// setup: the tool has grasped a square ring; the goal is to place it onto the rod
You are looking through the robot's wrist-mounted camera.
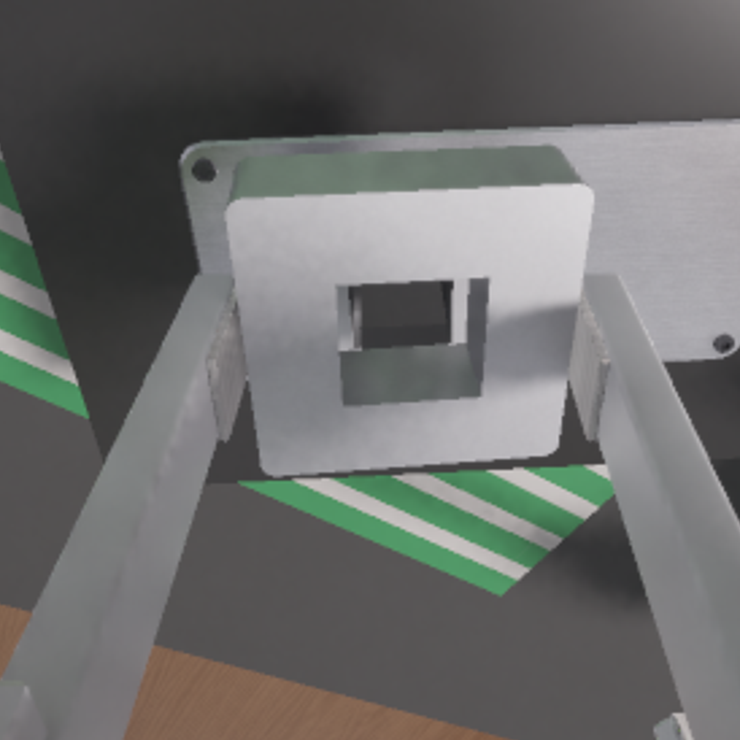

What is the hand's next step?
Tilt the square ring's rear end 4.0° left, pivoting on its leading end. Move the square ring 19.3 mm to the far side. Then guide it straight on.
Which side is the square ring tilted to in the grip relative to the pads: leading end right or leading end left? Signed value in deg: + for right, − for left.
-6.3
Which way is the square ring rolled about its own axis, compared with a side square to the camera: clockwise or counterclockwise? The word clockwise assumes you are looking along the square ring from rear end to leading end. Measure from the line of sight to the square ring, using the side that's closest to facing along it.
clockwise
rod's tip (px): (404, 361)
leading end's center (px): (402, 292)
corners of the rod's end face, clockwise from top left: (359, 328), (447, 324), (447, 392), (365, 396)
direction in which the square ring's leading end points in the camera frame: [-0.11, -0.55, 0.83]
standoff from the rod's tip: 8.1 mm
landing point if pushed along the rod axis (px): (401, 268)
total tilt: 4.1°
